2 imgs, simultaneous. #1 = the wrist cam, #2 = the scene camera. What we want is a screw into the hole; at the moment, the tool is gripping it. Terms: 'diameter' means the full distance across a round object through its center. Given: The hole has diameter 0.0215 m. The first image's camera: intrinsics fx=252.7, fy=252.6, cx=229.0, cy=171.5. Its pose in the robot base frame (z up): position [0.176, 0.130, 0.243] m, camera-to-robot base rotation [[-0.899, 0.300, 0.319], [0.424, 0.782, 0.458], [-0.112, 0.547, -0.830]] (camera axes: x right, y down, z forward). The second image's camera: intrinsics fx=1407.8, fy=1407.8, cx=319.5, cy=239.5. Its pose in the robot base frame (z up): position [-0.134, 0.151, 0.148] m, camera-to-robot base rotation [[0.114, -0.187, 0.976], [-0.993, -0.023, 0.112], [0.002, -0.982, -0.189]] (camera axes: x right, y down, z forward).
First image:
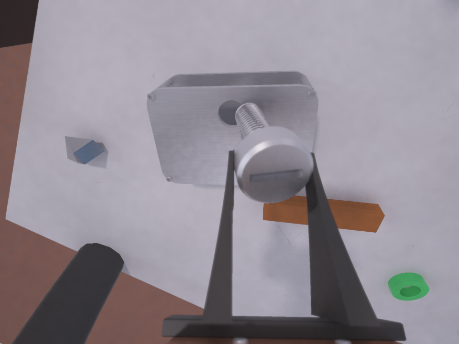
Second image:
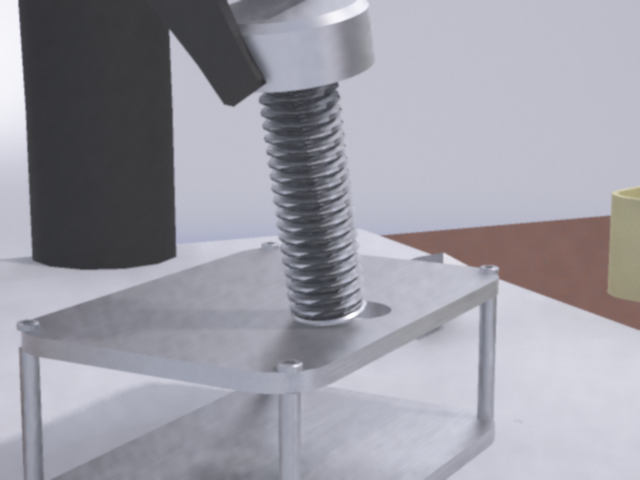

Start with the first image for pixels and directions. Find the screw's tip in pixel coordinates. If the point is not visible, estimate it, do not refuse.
[248, 115]
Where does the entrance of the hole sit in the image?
[231, 114]
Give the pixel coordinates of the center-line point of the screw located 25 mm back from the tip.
[254, 129]
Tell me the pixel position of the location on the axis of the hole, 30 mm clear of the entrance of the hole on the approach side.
[227, 130]
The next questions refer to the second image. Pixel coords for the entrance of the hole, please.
[350, 309]
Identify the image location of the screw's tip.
[328, 311]
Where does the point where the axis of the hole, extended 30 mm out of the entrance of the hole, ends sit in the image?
[351, 195]
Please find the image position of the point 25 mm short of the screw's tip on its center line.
[315, 219]
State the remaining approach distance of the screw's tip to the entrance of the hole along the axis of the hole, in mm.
2.2 mm
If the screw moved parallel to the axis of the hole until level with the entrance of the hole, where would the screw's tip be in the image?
[328, 319]
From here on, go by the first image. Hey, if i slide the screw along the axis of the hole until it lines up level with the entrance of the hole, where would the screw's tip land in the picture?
[248, 114]
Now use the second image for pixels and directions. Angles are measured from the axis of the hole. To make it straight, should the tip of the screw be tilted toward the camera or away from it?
The tip should be tilted 11° toward the camera.
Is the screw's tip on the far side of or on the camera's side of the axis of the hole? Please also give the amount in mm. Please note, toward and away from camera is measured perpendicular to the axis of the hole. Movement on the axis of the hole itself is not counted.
10.8 mm to the camera's side
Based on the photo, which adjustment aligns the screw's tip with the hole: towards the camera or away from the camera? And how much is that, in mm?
10.8 mm away
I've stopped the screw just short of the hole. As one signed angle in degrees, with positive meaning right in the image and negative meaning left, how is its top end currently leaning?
-7°
